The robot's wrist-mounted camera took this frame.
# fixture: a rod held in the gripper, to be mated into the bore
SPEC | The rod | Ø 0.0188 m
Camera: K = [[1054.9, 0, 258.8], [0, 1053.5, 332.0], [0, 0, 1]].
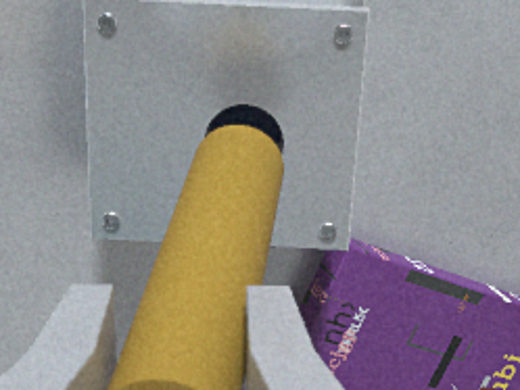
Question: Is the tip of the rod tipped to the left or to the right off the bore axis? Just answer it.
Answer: right
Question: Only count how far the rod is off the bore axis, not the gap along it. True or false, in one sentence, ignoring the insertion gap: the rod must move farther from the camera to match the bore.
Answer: True, it must move farther from the camera.
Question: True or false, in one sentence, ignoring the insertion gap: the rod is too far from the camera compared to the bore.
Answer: False, it is not too far from the camera.
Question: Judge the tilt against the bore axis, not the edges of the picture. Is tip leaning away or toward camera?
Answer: toward
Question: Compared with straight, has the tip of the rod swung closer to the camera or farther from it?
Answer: closer
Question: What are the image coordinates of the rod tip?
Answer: [238, 167]
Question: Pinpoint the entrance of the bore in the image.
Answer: [243, 143]
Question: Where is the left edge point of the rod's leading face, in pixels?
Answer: [193, 160]
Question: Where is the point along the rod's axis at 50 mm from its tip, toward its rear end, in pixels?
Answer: [204, 291]
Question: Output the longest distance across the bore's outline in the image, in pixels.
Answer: 80 px
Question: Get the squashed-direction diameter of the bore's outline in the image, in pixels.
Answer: 77 px
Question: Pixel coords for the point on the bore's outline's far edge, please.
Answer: [239, 181]
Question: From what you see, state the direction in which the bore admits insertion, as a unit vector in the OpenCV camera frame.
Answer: [0.02, -0.45, 0.89]
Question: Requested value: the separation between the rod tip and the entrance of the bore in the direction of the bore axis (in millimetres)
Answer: 34.1 mm
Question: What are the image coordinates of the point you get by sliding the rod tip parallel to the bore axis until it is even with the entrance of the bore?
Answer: [244, 122]
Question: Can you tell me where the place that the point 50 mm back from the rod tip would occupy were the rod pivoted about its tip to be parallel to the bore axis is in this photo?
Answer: [226, 262]
